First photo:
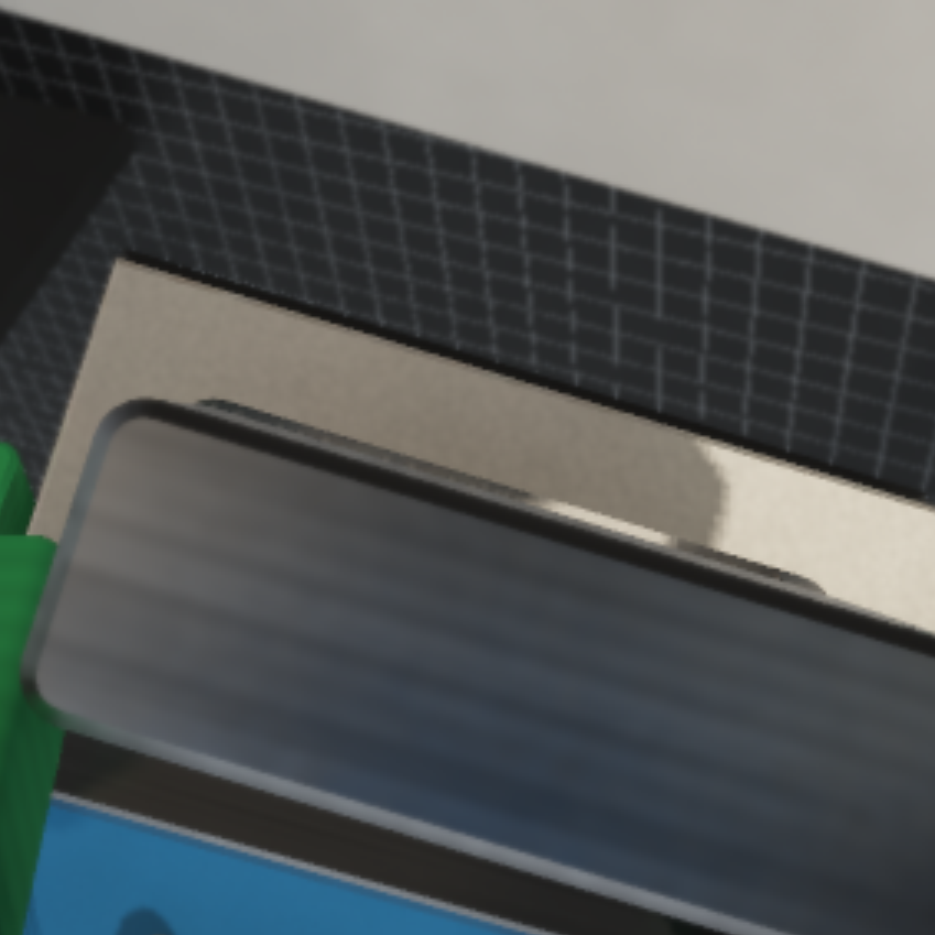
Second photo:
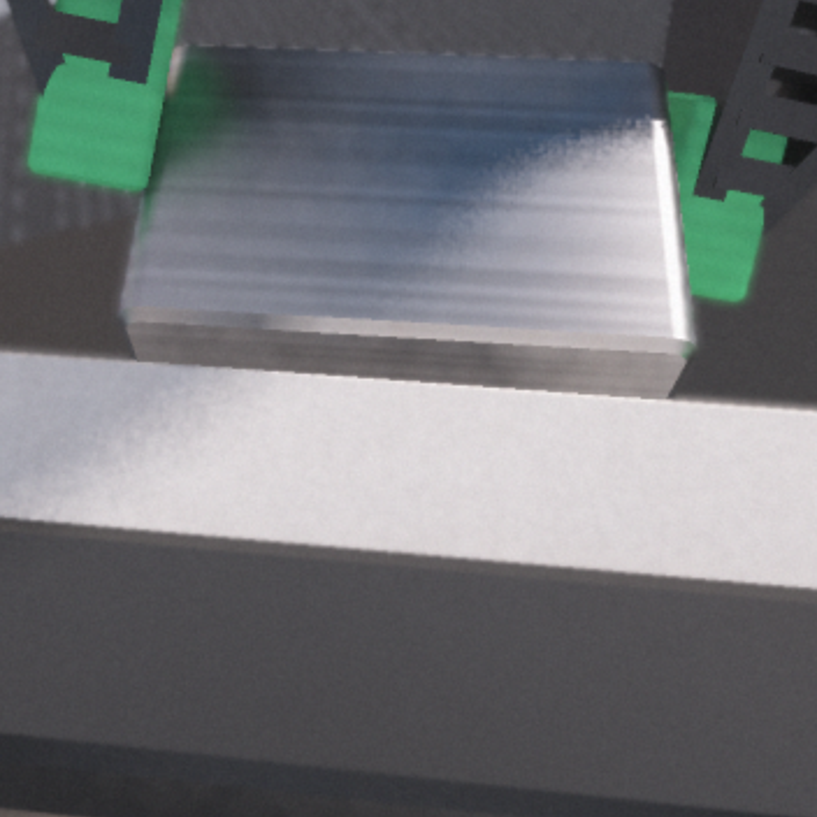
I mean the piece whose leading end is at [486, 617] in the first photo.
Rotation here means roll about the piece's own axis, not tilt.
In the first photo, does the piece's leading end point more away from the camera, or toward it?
away
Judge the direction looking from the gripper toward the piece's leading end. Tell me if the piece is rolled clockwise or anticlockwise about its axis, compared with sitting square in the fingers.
clockwise
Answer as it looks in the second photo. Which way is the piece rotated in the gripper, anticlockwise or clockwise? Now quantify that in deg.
anticlockwise, 17 deg
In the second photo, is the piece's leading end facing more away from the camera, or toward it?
toward
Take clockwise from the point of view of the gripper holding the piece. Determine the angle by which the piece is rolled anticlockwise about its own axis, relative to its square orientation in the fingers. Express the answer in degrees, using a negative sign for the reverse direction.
-17
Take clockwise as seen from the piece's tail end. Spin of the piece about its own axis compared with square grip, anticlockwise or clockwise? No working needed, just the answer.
clockwise
